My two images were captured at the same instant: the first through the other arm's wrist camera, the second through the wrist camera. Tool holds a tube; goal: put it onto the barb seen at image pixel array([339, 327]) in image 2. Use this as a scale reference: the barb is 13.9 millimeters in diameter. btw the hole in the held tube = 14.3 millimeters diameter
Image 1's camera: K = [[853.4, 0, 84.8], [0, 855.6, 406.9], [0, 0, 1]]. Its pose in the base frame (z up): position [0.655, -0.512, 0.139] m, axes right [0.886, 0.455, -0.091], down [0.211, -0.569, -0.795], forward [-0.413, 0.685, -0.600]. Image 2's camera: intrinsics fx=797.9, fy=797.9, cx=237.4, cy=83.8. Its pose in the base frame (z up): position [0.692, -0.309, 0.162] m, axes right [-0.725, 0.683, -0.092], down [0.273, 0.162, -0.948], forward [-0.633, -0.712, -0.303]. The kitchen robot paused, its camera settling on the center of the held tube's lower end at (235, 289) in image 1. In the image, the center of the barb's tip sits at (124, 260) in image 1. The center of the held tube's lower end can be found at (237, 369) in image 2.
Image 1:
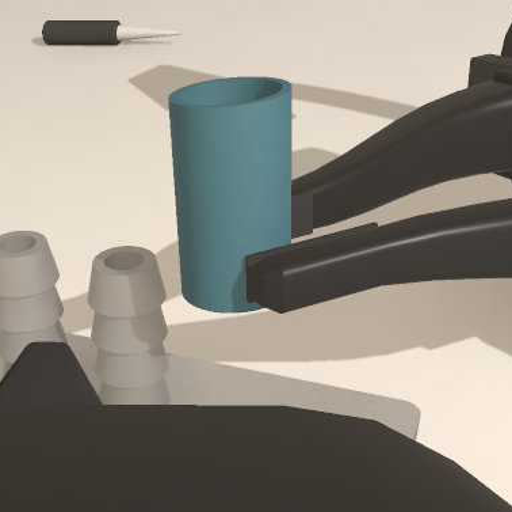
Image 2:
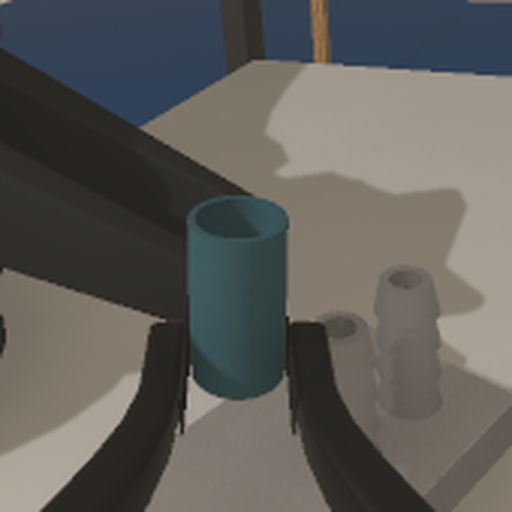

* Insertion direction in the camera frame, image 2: [0.09, 0.95, 0.30]
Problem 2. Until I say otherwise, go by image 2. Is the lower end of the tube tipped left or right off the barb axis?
Left
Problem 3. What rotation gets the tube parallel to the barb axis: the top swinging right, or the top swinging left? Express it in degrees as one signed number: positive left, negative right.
+5.3
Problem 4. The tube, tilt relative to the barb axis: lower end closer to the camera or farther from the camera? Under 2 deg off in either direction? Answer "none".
none
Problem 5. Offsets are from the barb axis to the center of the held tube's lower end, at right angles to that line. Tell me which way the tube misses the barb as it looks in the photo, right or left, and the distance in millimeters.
Left, 19.0 millimeters
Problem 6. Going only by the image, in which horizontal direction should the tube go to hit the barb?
Rightward
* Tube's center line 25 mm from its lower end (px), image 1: (230, 125)
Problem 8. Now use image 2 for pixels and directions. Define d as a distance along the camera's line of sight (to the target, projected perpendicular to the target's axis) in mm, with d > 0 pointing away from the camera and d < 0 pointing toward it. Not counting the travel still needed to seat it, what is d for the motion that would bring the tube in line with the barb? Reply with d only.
11.3
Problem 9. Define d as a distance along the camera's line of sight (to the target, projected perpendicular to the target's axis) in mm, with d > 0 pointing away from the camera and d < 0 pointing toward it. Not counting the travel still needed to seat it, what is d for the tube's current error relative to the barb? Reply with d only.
-11.3
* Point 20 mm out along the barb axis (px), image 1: (116, 145)
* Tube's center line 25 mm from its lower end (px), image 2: (238, 242)
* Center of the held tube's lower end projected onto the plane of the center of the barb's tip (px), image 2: (238, 373)
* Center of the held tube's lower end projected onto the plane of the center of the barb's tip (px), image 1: (235, 294)
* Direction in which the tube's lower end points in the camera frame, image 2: [0.00, 0.95, 0.30]
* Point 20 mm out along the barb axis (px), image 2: (333, 233)
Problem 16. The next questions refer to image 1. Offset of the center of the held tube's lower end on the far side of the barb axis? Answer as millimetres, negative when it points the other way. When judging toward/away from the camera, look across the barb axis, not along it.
-13.1
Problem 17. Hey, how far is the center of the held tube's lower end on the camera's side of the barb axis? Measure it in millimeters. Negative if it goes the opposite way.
+13.1
